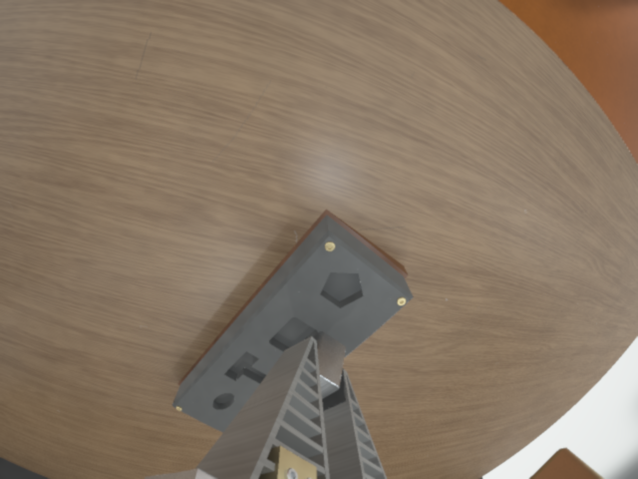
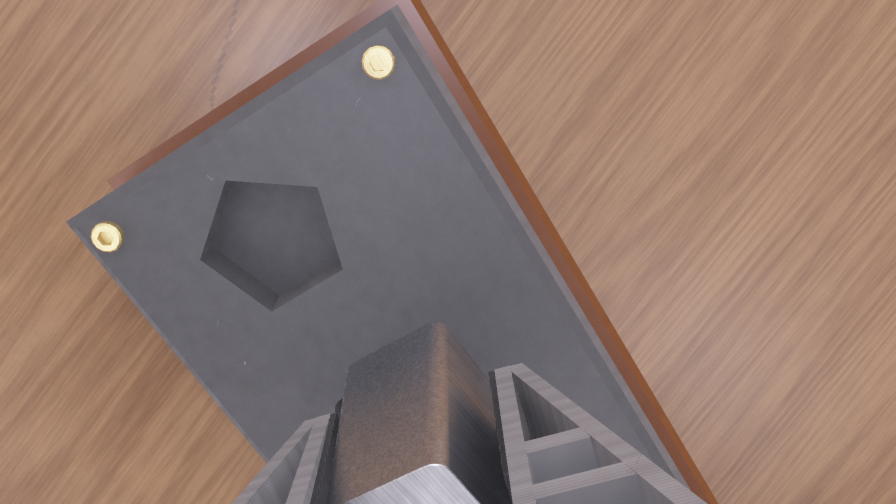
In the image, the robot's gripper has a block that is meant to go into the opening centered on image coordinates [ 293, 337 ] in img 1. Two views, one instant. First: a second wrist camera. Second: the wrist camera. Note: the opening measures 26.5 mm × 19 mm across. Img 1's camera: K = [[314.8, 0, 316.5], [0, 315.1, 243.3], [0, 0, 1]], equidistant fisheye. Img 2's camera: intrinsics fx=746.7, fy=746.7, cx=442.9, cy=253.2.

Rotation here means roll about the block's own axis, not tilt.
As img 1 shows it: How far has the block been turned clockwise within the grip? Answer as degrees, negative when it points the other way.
-16
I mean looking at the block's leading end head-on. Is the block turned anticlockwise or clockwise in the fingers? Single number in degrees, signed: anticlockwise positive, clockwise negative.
-16
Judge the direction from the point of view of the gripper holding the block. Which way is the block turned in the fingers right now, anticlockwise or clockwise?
Anticlockwise
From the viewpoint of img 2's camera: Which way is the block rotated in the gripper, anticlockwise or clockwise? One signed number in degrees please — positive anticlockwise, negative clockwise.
16
